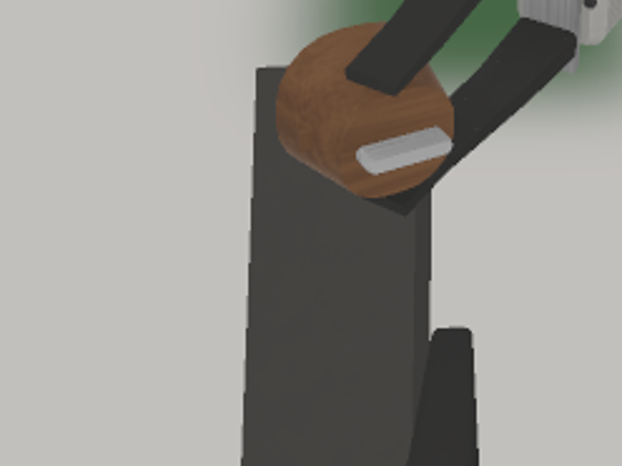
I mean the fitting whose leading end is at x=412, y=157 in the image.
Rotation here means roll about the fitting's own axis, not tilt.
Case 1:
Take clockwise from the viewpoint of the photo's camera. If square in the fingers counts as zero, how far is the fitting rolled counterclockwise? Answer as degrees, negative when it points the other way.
-10.1
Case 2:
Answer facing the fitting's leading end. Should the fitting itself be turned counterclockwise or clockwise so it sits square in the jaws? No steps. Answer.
counterclockwise
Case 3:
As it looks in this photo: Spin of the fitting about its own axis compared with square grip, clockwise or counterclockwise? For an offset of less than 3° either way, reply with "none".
clockwise
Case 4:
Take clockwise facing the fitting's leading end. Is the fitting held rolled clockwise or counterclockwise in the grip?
clockwise
